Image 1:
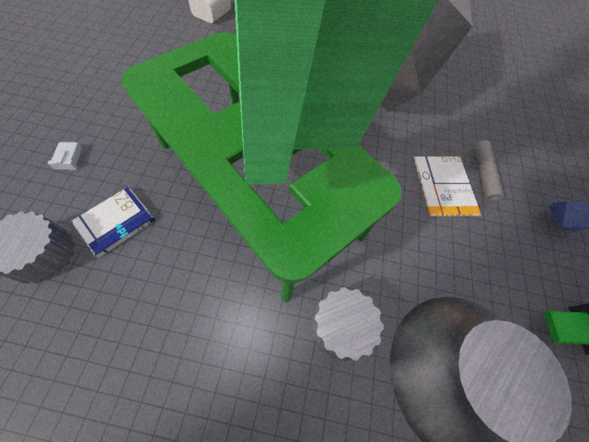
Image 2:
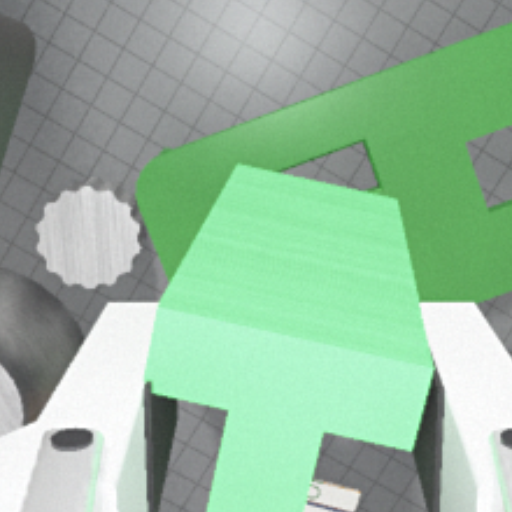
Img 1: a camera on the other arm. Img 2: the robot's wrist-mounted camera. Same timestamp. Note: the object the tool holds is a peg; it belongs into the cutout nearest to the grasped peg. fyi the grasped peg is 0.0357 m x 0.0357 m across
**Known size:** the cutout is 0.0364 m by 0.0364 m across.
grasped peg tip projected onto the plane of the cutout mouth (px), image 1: (294, 177)
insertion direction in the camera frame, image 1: [-0.06, 0.44, 0.90]
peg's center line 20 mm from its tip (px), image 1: (311, 81)
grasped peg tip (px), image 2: (299, 258)
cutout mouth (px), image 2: (318, 236)
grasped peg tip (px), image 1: (299, 132)
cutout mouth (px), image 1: (290, 165)
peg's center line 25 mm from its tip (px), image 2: (294, 292)
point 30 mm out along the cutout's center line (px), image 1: (295, 106)
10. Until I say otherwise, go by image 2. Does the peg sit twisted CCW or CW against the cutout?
It sits twisted 32° CW.
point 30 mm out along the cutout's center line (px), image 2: (328, 265)
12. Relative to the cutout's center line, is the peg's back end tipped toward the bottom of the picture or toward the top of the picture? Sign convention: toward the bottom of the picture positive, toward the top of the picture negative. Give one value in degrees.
2
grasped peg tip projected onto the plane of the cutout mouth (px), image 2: (295, 234)
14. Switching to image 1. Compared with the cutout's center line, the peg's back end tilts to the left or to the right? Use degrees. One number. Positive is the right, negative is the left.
4
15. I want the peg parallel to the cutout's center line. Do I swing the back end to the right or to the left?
left
